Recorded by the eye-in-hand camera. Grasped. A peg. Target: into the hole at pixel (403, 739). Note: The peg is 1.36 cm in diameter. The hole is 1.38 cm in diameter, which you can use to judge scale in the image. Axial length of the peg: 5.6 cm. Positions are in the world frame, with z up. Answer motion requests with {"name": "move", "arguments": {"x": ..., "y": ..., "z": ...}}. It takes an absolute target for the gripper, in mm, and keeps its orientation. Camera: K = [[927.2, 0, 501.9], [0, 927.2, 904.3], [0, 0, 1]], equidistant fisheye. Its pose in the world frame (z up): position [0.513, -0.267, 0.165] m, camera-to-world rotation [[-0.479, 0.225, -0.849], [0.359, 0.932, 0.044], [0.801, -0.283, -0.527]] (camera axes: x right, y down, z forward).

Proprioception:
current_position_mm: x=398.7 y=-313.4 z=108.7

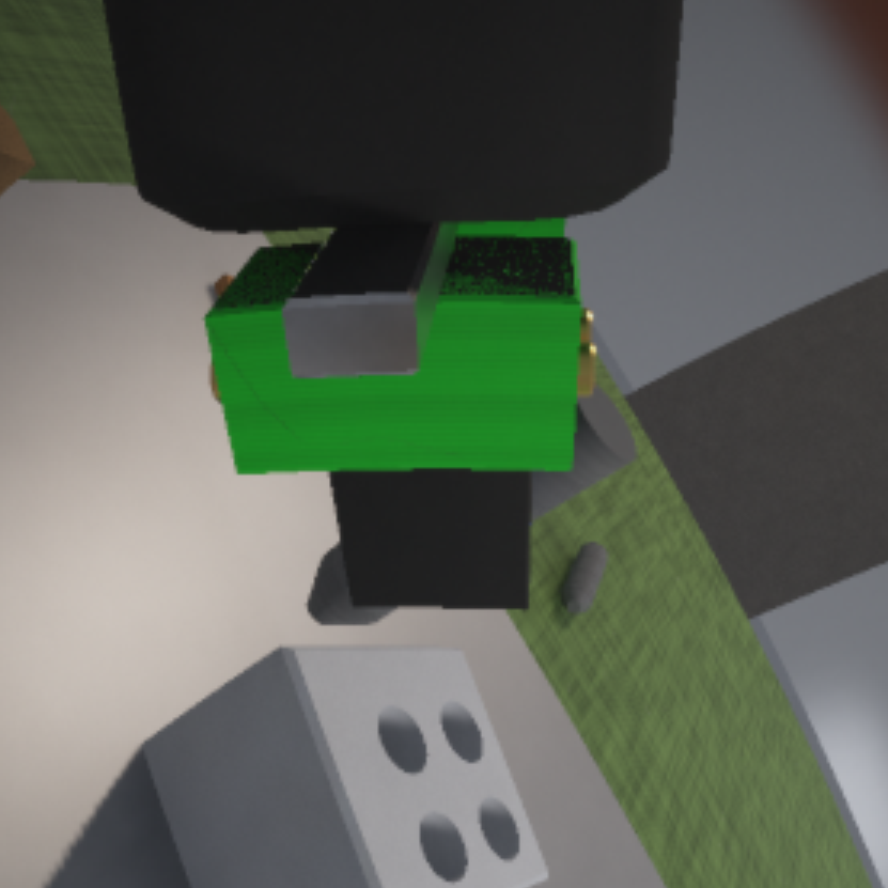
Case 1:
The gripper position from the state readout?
x=398.7 y=-313.4 z=108.7

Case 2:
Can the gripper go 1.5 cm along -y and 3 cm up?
{"name": "move", "arguments": {"x": 398.7, "y": -328.4, "z": 138.7}}
